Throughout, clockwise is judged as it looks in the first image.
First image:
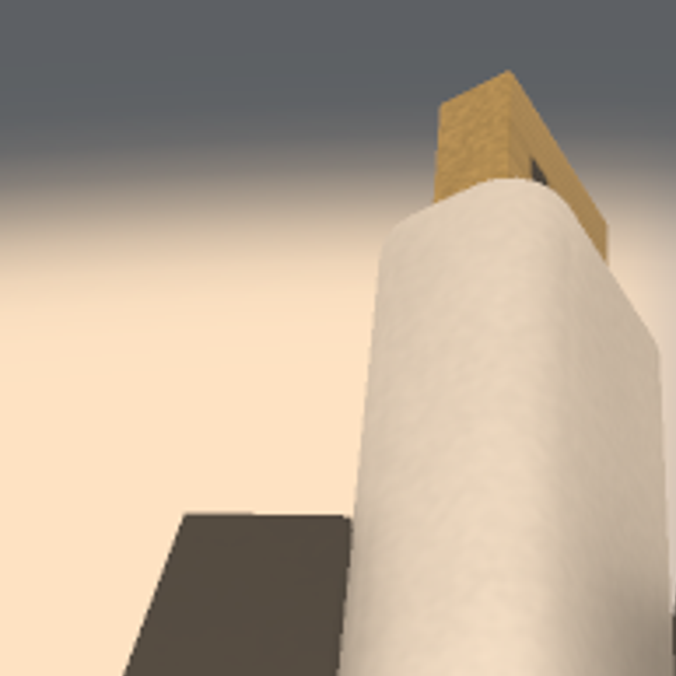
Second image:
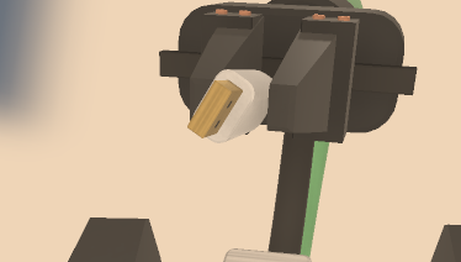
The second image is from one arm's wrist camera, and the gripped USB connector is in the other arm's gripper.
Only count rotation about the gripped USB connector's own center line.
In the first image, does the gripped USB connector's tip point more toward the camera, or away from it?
away

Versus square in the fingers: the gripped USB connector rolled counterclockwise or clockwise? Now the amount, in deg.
counterclockwise, 29 degrees
